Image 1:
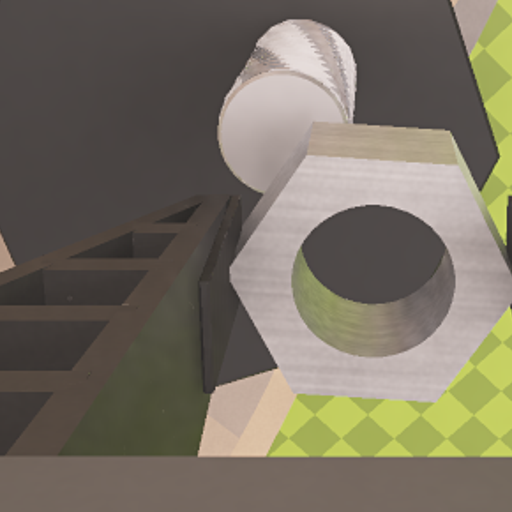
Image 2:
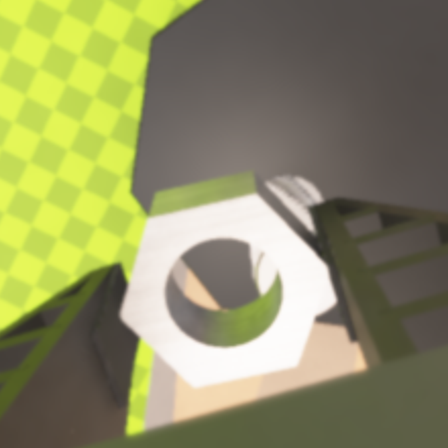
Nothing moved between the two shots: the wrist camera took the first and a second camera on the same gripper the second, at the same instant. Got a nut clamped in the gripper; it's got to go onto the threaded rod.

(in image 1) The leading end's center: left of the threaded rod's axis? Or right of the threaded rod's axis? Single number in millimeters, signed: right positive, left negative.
+14.8

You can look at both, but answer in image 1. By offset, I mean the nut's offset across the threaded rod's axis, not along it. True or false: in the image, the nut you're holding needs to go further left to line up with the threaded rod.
True

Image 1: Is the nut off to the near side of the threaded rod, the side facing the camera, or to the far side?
far

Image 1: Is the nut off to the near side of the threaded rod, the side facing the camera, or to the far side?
far

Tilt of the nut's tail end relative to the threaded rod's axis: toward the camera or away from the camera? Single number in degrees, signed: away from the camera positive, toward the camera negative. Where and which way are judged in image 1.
0.0

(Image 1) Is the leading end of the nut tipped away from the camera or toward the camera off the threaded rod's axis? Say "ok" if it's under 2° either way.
ok
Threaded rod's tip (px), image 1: (283, 135)
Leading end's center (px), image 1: (373, 236)
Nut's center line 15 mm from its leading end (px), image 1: (373, 276)
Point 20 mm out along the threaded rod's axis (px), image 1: (270, 175)
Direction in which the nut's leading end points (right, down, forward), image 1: [0.00, -0.28, 0.96]
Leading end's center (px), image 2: (224, 260)
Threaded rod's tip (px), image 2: (302, 275)
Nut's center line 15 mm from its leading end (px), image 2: (224, 289)
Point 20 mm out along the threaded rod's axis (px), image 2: (312, 314)
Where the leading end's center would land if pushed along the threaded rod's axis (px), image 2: (223, 242)
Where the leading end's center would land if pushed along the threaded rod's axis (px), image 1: (373, 211)

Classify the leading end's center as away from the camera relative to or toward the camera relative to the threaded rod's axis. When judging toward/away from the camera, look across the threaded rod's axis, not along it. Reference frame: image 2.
Toward

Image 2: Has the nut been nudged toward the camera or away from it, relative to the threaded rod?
Toward it
